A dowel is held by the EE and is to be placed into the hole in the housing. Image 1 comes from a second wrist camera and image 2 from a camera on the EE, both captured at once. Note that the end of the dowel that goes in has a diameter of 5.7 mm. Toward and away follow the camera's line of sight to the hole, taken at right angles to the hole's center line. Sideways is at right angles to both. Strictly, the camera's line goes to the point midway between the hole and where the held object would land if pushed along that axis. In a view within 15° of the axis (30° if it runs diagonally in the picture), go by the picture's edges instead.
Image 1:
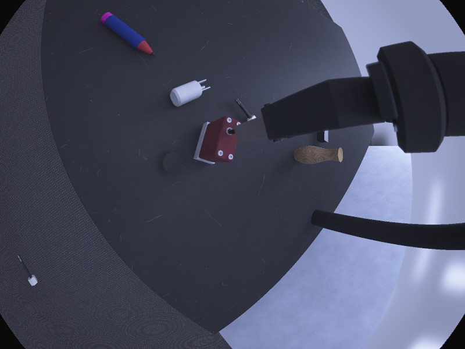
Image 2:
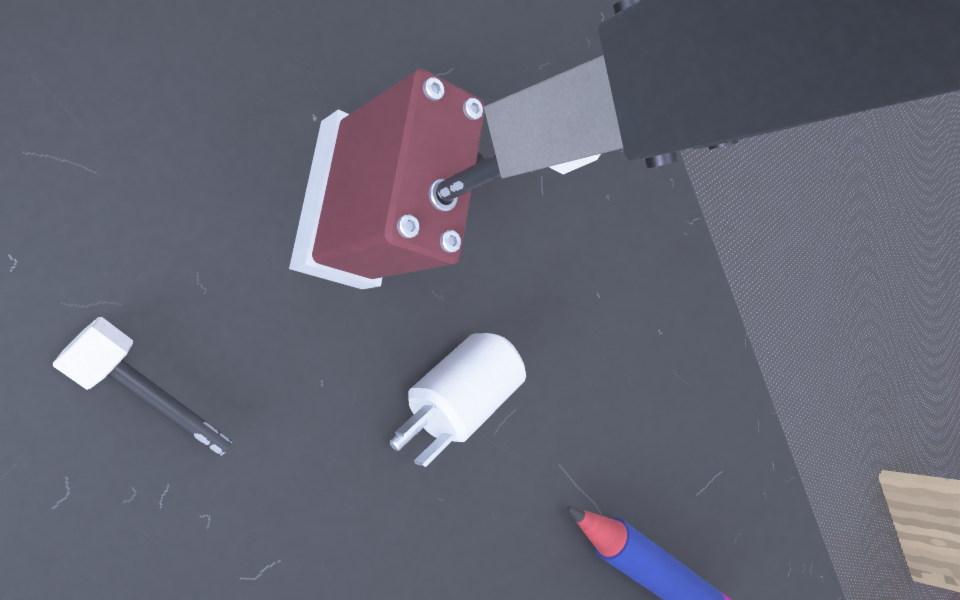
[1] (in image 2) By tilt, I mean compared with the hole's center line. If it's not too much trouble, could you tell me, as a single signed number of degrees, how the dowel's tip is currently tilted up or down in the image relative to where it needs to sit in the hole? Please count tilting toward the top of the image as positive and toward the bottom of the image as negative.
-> -5°
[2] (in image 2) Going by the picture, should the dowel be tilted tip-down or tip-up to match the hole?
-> tip-up
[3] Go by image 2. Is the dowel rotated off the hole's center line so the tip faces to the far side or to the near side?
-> near side
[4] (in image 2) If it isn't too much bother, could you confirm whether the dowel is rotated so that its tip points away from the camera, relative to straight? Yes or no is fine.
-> No
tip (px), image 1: [230, 131]
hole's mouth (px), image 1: [229, 131]
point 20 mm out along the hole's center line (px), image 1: [240, 128]
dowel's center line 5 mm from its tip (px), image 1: [232, 131]
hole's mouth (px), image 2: [445, 194]
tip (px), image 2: [445, 191]
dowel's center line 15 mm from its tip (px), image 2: [480, 173]
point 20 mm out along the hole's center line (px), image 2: [489, 179]
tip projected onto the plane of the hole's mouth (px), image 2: [444, 191]
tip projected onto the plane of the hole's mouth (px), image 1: [230, 131]
